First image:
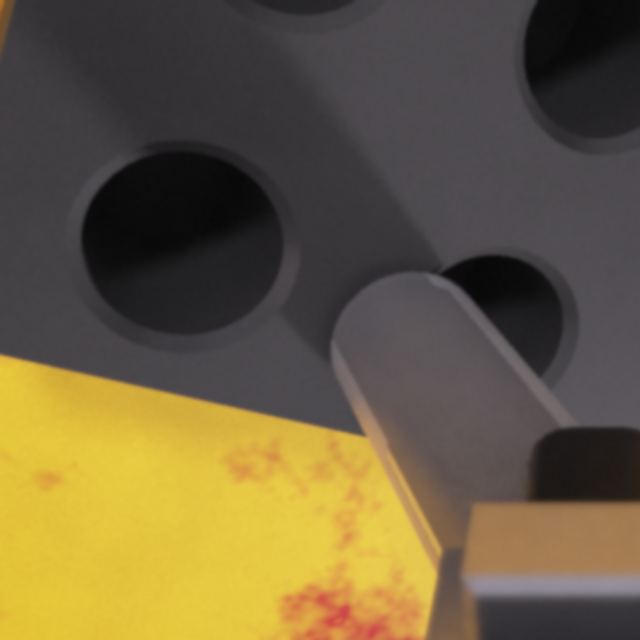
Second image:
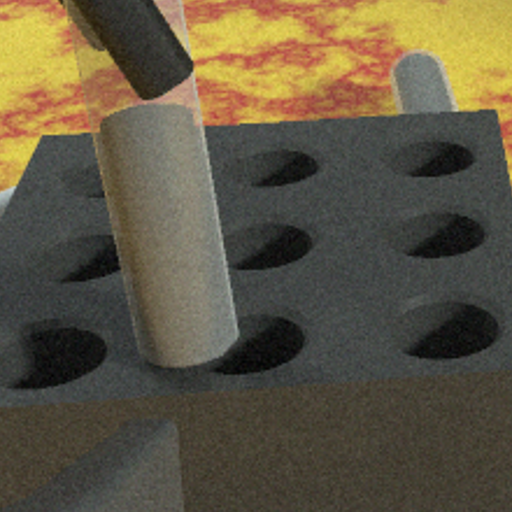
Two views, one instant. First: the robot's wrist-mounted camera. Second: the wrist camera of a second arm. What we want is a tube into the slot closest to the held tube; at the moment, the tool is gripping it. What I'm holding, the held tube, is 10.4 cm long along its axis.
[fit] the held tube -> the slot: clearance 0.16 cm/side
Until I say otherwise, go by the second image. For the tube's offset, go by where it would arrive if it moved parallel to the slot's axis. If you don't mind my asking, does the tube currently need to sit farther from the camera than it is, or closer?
farther

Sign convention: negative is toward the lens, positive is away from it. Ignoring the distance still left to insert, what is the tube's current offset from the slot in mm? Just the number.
-1.2

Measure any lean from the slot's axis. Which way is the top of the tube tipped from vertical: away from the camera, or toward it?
away

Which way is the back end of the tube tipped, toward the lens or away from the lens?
Away from the lens
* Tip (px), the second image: [189, 342]
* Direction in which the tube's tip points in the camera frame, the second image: [0.04, 0.88, 0.48]
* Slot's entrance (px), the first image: [489, 338]
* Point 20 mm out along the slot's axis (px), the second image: [237, 267]

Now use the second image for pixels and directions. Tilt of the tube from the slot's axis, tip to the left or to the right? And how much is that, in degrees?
Right, 1°
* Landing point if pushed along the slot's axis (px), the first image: [403, 338]
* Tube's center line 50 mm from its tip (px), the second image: [152, 152]
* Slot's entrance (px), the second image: [248, 337]
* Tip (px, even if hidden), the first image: [407, 343]
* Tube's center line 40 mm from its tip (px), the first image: [487, 462]
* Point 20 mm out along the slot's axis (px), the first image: [532, 393]
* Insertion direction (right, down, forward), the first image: [-0.38, -0.47, 0.79]
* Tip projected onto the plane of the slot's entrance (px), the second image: [190, 350]

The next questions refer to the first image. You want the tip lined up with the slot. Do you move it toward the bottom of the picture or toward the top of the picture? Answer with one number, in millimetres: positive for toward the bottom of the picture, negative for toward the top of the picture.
2.7

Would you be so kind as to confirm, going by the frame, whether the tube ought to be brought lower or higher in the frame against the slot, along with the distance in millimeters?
Lower, 2.7 mm
